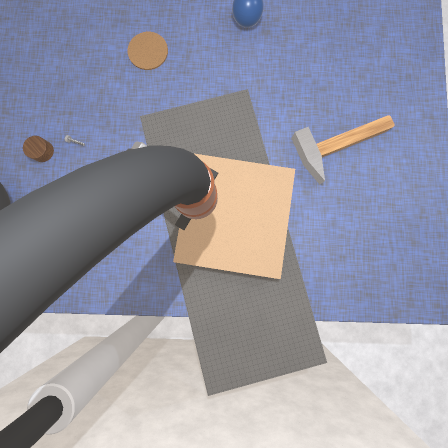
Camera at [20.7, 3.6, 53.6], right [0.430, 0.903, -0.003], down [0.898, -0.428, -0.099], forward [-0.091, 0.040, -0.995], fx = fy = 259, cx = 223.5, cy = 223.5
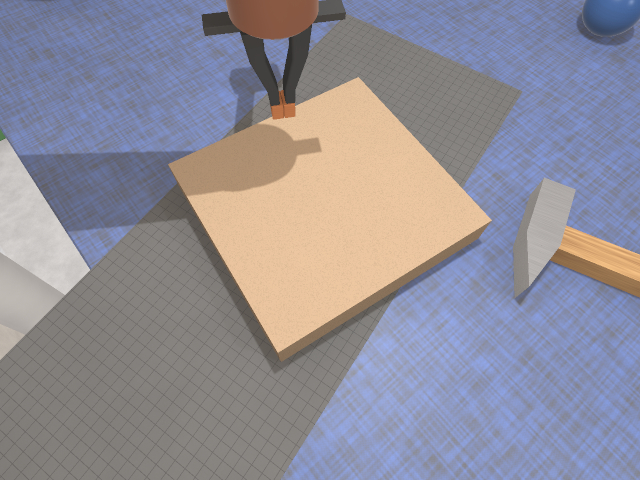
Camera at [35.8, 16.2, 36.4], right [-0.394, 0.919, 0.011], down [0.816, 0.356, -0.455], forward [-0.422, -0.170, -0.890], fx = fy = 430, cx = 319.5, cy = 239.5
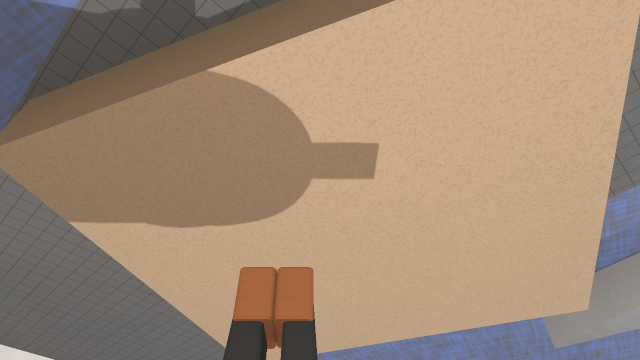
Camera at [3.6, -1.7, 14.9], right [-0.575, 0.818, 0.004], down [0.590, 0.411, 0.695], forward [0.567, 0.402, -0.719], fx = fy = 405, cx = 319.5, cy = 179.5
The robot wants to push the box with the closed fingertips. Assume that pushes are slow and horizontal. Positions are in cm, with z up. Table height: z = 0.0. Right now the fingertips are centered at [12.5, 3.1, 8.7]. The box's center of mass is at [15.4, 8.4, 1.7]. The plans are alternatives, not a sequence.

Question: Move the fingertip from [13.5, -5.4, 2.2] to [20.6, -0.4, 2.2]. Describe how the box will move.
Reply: It slides, and turns counterclockwise by about 25° (seen from above).

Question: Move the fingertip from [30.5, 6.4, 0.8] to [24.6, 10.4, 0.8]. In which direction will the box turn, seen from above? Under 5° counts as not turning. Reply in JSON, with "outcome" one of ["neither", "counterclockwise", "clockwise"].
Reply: {"outcome": "counterclockwise"}
